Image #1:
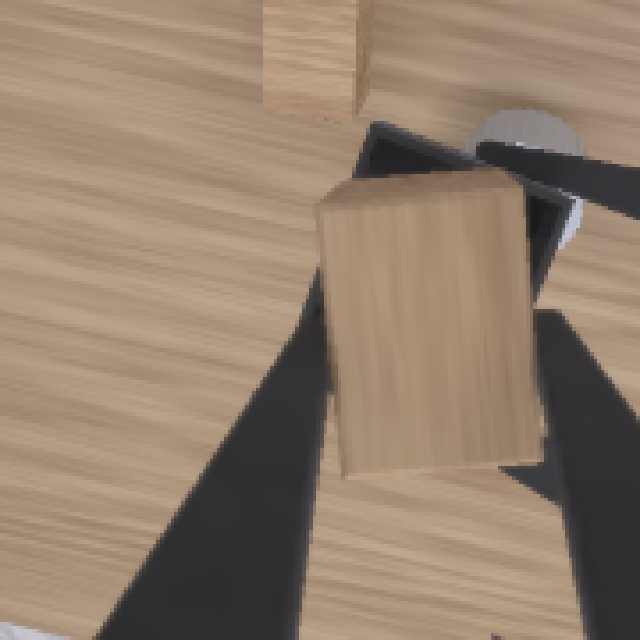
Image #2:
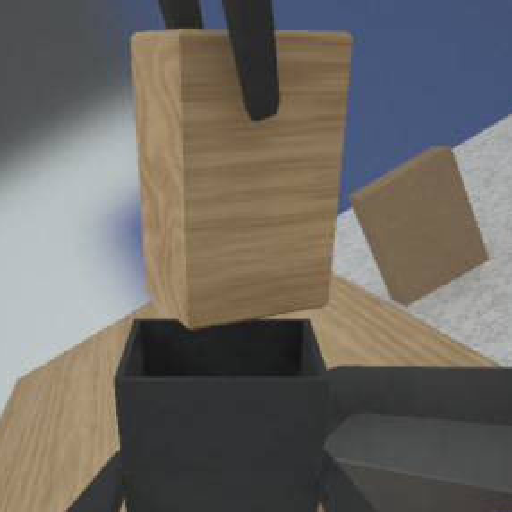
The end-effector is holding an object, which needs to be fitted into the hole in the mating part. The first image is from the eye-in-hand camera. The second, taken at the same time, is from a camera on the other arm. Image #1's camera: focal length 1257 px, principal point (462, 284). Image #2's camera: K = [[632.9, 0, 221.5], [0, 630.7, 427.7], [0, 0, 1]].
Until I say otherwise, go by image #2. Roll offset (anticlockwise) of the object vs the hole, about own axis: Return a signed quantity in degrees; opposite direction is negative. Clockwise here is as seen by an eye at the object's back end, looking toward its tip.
+26
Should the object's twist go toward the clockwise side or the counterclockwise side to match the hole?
clockwise
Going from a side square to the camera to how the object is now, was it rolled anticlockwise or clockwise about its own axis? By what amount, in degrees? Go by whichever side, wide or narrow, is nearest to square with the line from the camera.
27 degrees anticlockwise
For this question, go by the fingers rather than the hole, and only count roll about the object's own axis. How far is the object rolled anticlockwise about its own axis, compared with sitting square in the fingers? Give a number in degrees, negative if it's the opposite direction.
+3
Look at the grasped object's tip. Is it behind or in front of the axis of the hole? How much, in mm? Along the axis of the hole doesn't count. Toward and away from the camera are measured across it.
0.5 mm behind
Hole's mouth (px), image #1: (426, 288)
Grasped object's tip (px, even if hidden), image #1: (429, 279)
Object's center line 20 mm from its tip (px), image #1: (430, 298)
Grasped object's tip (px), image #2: (235, 301)
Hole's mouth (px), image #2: (221, 346)
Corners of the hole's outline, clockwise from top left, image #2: (140, 320), (303, 320), (320, 377), (122, 377)
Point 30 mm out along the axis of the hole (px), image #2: (221, 206)
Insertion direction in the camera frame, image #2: [0.00, 0.86, 0.51]
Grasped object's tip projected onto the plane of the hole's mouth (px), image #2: (234, 345)
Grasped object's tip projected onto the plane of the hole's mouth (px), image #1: (429, 270)
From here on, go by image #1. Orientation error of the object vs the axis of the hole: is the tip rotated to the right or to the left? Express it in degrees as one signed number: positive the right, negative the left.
0
